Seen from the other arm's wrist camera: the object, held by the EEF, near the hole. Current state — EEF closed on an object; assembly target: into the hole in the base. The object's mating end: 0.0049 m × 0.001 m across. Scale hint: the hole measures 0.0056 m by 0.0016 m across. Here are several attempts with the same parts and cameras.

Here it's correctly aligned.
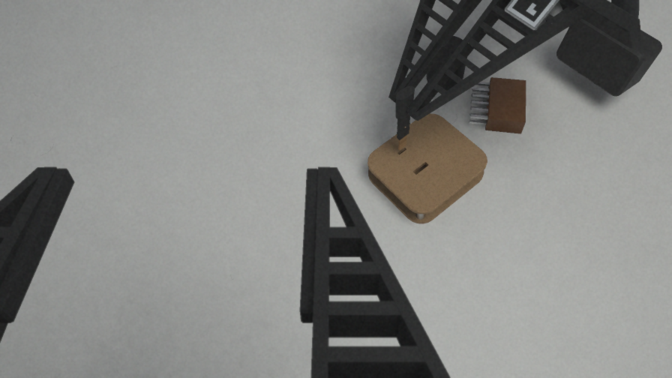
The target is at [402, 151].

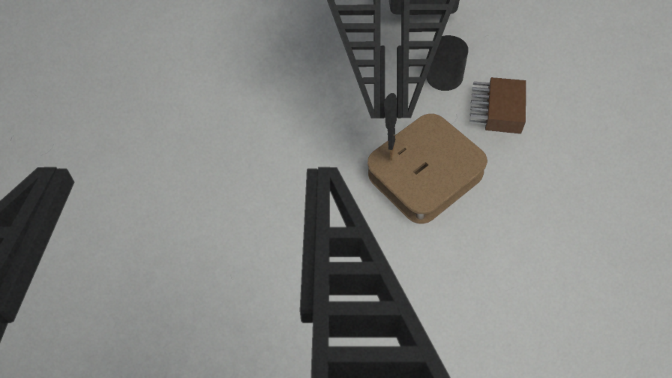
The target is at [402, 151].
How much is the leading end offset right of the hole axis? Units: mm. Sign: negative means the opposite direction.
-5
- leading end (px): [392, 157]
